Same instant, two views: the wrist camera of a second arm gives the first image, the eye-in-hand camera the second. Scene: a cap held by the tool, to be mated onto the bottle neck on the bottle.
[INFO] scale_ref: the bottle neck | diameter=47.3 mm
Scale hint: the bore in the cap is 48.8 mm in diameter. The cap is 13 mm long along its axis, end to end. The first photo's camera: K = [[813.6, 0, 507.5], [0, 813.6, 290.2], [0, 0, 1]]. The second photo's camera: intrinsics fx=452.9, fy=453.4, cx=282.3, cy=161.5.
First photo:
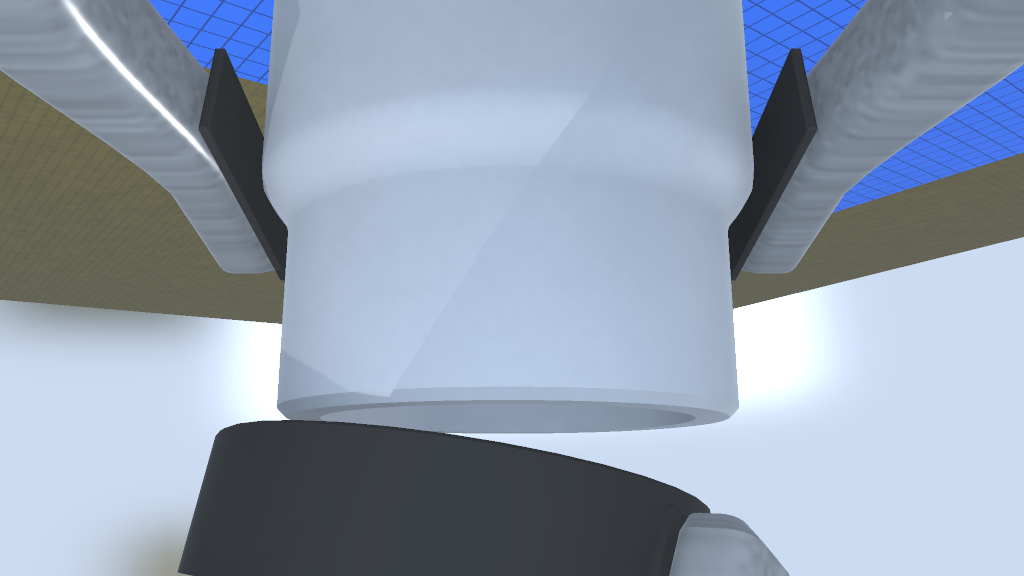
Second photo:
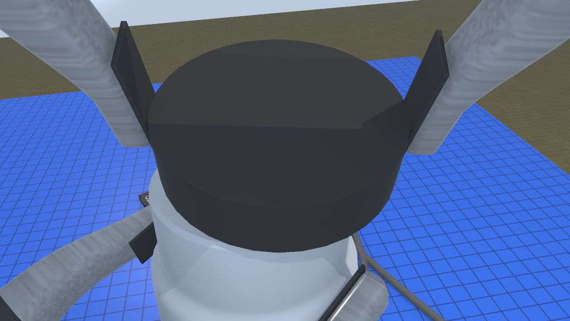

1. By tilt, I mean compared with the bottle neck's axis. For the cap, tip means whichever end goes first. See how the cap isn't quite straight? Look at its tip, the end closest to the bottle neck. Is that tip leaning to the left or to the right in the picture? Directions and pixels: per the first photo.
Right
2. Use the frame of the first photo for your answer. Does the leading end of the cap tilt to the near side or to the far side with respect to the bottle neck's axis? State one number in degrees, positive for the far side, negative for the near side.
8
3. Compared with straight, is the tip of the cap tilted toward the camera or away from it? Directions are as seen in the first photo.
The tip is tilted 8° away from the camera.
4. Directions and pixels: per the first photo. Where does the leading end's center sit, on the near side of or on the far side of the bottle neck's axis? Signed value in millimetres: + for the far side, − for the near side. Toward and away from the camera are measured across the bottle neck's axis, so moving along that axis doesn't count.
4
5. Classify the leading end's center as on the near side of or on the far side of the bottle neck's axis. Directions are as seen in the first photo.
Far side
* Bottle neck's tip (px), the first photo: (507, 421)
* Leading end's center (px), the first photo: (463, 482)
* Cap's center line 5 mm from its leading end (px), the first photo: (455, 530)
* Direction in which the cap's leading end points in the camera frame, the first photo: [0.14, -0.92, 0.37]
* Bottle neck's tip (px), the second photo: (253, 175)
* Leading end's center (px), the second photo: (278, 153)
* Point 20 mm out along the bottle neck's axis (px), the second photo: (250, 96)
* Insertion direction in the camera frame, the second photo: [-0.01, 0.83, 0.56]
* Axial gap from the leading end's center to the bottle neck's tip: 6 mm
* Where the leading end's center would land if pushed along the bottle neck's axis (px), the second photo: (278, 176)
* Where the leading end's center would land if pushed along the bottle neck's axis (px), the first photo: (464, 423)
